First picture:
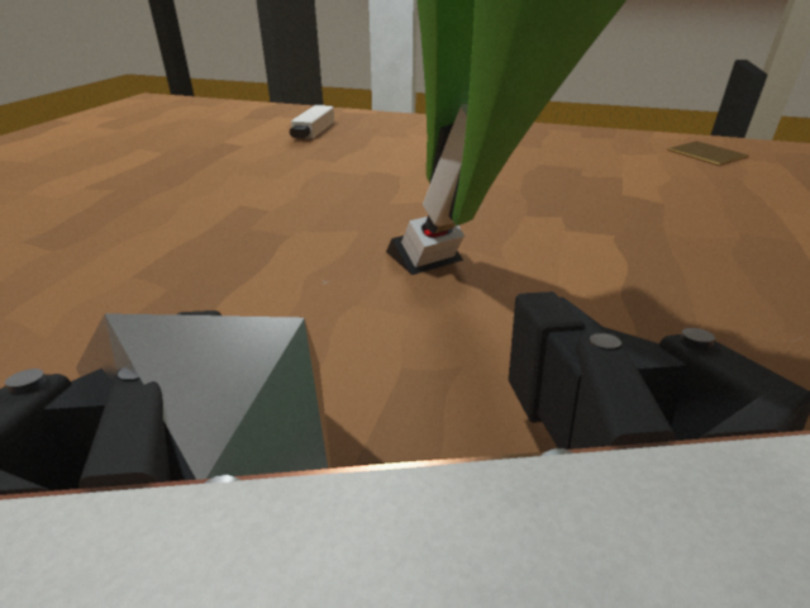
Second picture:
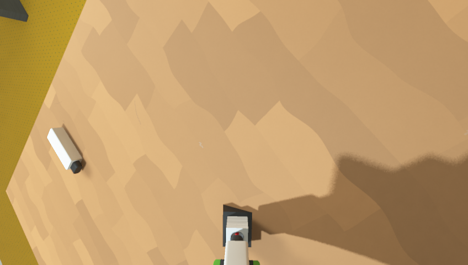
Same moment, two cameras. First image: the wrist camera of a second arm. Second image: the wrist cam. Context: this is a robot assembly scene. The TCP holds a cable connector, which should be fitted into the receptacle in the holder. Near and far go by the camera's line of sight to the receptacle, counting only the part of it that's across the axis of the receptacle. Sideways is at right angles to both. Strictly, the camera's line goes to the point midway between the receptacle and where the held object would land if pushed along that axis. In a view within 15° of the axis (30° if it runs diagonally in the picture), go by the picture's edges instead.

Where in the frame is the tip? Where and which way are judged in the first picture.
(440, 224)
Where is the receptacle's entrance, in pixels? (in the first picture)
(437, 228)
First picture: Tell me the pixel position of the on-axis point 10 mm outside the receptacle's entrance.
(446, 207)
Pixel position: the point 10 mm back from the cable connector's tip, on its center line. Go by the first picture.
(449, 203)
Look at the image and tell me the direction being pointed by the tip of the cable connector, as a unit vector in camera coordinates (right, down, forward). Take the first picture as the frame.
[-0.21, 0.50, 0.84]
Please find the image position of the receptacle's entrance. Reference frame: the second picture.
(236, 242)
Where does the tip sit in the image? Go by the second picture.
(236, 244)
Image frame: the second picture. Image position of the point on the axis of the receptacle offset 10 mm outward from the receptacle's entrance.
(236, 256)
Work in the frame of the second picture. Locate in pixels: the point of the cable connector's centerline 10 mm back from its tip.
(236, 258)
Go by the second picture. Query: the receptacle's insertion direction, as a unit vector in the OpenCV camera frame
[0.02, -0.15, 0.99]
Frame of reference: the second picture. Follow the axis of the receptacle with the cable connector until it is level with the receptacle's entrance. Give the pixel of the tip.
(237, 241)
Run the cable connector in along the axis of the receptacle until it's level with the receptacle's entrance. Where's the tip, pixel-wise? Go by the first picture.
(438, 228)
